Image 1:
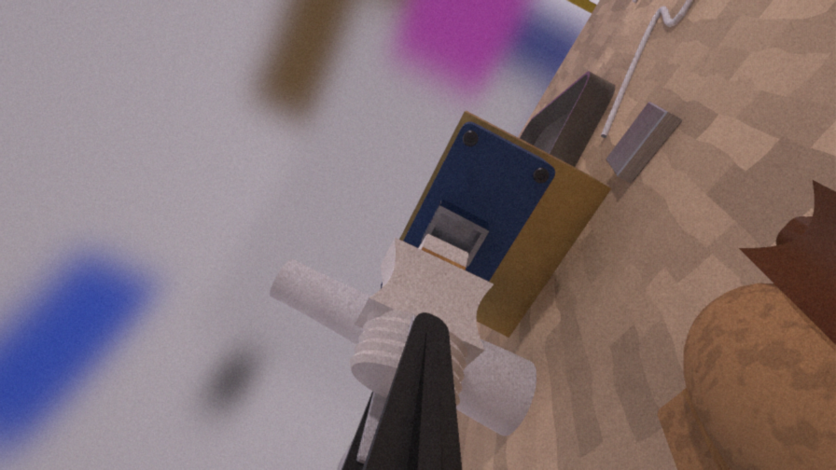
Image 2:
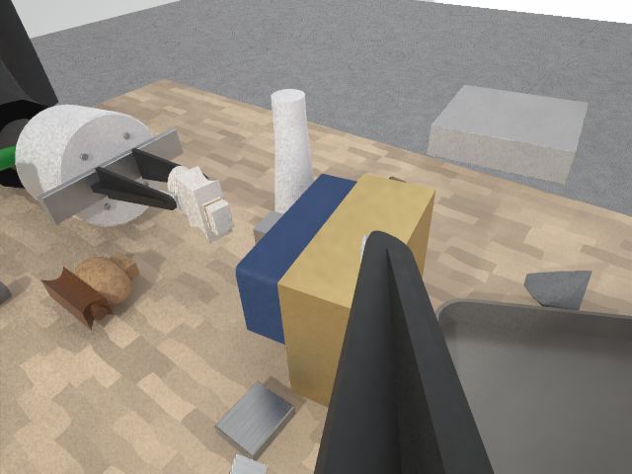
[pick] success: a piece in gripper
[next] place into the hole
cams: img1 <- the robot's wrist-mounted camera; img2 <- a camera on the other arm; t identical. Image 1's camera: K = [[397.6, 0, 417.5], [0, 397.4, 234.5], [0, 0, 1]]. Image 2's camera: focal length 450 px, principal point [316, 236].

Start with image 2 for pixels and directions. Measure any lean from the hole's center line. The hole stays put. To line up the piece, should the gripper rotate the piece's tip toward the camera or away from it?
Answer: Rotate the tip 21° away from the camera.
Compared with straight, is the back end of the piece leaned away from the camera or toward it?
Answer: Away from the camera
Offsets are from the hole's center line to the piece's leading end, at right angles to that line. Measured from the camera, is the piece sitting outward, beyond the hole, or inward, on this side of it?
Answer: Inward
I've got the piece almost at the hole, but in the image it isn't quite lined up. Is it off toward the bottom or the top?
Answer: top
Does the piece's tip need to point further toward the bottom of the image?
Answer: No
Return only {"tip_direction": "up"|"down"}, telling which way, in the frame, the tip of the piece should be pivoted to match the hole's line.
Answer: {"tip_direction": "up"}
